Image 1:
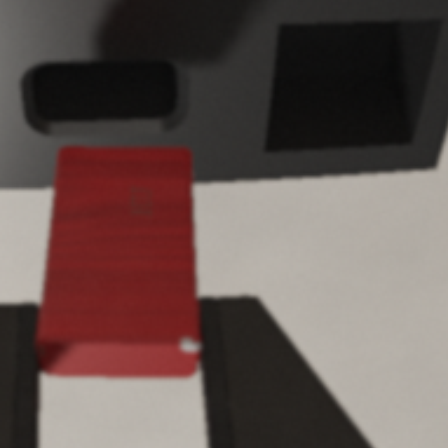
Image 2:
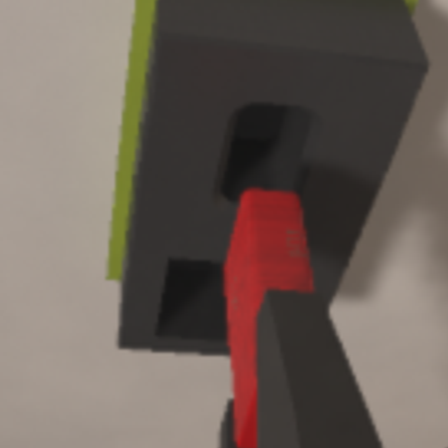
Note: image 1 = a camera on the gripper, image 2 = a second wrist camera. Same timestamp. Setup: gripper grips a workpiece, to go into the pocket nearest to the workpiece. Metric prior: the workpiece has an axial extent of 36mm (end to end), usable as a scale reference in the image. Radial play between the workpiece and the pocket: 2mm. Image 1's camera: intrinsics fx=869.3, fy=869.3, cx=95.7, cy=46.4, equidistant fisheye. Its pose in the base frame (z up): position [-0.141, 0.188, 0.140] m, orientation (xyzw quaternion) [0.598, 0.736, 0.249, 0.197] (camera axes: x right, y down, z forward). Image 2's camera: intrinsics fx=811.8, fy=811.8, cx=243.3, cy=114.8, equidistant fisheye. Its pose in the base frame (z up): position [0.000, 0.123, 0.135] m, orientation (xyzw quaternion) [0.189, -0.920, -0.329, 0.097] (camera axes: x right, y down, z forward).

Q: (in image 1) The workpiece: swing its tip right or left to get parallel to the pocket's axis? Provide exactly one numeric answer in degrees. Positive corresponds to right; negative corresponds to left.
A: -3
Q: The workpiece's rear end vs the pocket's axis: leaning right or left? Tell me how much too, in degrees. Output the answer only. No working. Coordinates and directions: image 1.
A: 3° left
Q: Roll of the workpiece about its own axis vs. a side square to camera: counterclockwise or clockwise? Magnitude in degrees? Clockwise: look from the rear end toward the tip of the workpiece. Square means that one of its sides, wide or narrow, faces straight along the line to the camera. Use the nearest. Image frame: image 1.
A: 2° counterclockwise
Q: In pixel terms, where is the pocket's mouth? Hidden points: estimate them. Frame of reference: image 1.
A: (105, 98)
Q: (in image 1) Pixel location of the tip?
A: (124, 165)
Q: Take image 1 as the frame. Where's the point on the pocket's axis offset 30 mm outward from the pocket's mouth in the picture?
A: (108, 237)
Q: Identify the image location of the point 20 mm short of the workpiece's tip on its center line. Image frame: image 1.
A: (121, 267)
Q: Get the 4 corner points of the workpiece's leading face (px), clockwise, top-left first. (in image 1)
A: (59, 145), (189, 146), (187, 184), (63, 183)
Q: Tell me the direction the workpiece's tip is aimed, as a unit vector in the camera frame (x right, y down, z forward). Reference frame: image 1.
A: [0.05, -0.60, 0.80]
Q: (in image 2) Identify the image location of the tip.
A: (260, 234)
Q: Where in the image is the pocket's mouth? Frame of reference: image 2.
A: (265, 164)
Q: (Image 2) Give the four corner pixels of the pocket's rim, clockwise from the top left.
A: (241, 107), (317, 115), (286, 213), (218, 207)
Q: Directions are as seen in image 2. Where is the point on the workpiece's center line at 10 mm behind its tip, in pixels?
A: (265, 278)
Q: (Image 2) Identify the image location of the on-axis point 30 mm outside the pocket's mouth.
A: (279, 299)
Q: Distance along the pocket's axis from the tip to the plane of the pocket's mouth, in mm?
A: 14.4 mm
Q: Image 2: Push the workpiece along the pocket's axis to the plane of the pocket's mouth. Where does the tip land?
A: (254, 174)
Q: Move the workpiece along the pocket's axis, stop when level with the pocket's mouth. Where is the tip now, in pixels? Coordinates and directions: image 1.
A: (121, 104)
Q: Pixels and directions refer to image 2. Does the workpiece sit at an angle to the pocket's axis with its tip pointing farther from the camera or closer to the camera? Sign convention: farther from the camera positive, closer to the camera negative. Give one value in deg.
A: +3
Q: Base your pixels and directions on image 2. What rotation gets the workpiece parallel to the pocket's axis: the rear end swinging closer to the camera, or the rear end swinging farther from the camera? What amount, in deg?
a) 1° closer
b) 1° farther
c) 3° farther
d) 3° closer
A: c
